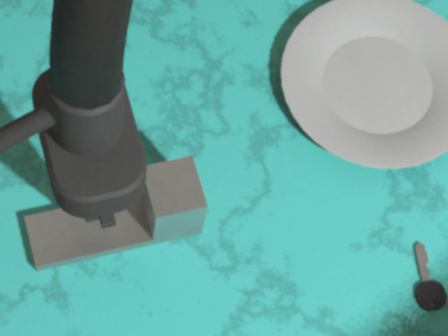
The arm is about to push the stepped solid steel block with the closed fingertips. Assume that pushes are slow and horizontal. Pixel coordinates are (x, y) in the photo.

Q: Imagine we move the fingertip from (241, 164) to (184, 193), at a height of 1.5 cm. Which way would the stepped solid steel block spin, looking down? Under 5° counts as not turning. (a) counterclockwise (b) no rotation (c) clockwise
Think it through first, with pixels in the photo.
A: In the photo, it goes mostly left.
The center of mass is at (146, 210).
The push's line passes through the center of mass.
Pushing left, through the center of mass, slides it with almost no turn.
Answer: b
